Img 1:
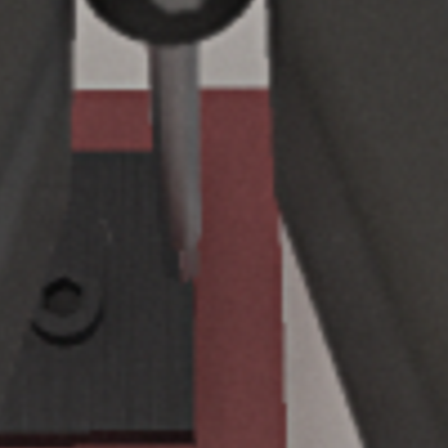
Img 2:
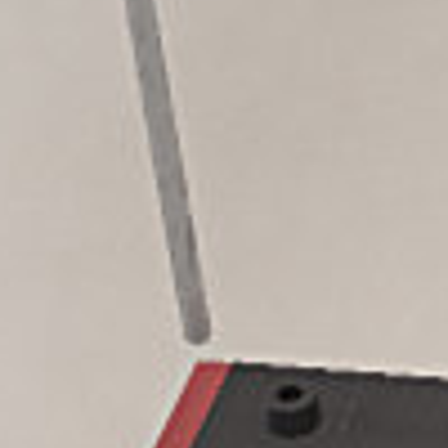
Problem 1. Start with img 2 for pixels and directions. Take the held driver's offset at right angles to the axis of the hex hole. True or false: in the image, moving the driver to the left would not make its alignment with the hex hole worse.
False

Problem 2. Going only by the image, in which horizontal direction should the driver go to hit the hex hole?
Rightward

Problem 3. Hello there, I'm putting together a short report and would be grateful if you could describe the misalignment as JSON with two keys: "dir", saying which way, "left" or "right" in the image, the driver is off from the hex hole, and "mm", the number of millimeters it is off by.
{"dir": "left", "mm": 9}

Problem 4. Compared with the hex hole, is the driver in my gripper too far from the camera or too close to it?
It's too far from the camera.
